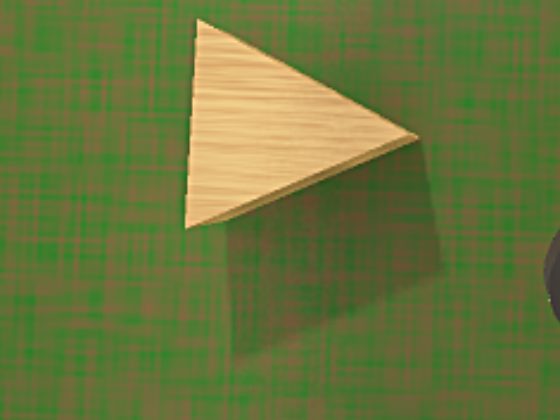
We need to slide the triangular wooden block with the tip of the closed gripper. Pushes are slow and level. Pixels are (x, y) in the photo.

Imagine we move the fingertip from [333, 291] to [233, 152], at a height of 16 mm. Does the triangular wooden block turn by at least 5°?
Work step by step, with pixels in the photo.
In the photo, it goes mostly up.
The center of mass is at [279, 129]. Projected to the push's height, it's at [283, 130].
The push's line passes left of the center of mass.
Pushing up, left of the center of mass, turns it clockwise.
Answer: Yes
